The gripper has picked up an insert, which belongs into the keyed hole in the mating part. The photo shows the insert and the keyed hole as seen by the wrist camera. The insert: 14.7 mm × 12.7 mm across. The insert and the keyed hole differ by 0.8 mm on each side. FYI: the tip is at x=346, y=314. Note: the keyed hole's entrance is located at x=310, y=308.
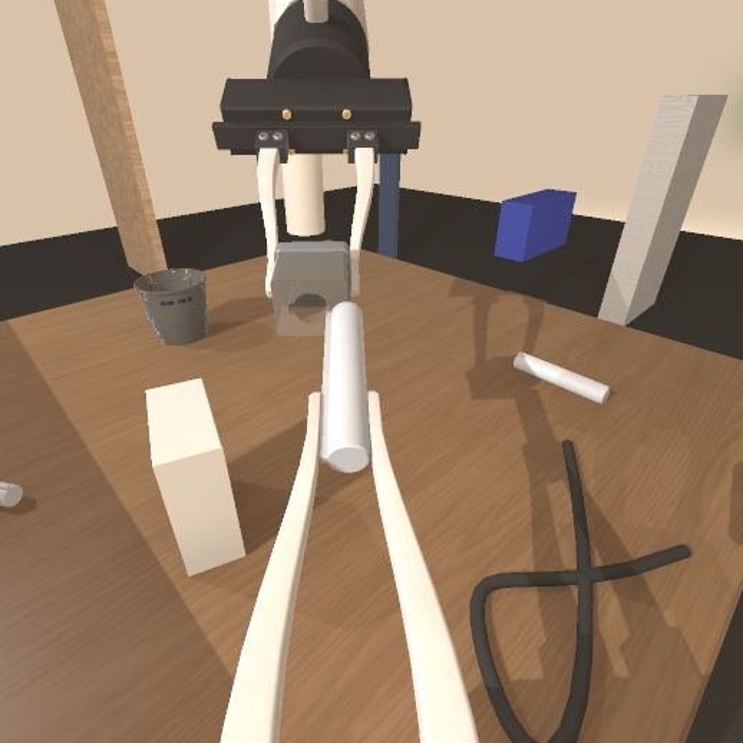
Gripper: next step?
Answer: Move the insert 15 mm left and 1 mm towards the camera. Then guide it straight in.
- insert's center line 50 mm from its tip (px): x=347, y=399
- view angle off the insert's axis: 33.1 deg
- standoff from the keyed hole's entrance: 2 mm
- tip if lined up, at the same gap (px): x=310, y=311
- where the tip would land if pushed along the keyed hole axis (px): x=346, y=311
